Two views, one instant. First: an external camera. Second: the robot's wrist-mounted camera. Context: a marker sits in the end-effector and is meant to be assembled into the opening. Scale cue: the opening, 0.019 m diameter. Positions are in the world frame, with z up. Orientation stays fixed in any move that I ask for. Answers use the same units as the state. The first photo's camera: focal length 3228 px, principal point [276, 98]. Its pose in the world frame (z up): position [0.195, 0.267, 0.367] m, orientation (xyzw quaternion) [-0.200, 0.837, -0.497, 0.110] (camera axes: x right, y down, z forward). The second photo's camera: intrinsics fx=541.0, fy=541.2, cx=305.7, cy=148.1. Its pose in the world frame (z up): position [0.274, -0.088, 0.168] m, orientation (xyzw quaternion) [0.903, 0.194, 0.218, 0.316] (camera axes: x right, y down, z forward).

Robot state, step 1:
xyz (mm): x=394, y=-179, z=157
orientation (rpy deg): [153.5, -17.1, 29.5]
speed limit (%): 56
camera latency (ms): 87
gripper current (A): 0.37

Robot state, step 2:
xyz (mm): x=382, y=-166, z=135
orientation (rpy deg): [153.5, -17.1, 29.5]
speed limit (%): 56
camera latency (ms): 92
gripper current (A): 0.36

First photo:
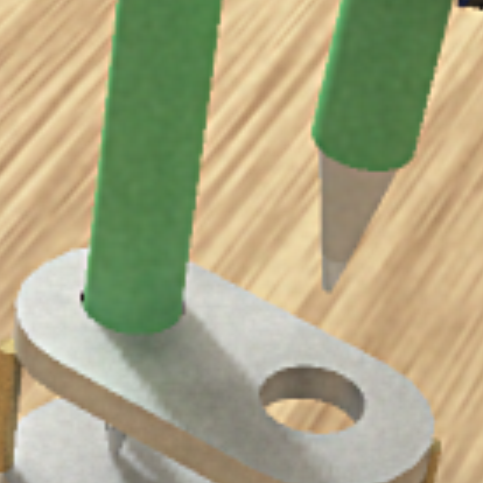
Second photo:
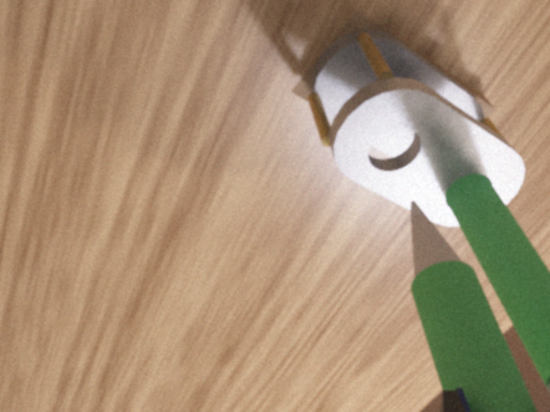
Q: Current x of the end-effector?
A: 382
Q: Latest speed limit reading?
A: 56%
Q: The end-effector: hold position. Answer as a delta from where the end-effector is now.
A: x=0, y=0, z=0
